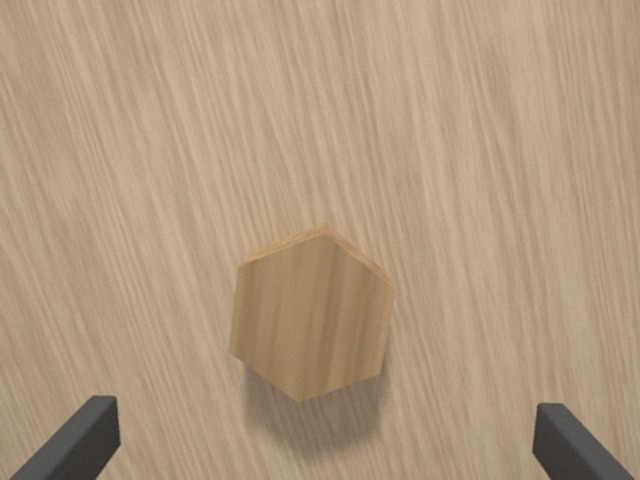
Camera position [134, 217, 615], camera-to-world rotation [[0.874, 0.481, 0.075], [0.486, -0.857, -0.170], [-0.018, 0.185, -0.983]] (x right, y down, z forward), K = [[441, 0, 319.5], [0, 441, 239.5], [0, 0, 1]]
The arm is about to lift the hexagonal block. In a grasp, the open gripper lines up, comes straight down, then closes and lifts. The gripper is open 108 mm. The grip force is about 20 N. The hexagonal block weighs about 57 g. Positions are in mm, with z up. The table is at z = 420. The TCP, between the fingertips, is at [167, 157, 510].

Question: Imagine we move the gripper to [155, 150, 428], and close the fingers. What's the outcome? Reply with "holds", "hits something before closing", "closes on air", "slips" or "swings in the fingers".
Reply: holds

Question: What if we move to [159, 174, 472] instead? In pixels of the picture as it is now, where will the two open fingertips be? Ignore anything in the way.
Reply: [171, 303] and [490, 307]

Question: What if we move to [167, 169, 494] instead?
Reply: [161, 356] and [532, 362]

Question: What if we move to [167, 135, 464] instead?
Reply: [153, 394] and [442, 398]

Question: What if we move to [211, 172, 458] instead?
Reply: [302, 359] and [588, 364]

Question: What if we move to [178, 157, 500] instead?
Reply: [170, 416] and [549, 423]

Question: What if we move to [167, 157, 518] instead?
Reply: [104, 440] and [549, 448]

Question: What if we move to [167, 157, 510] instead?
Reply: [120, 418] and [534, 426]

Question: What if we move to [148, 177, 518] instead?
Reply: [65, 337] and [529, 344]
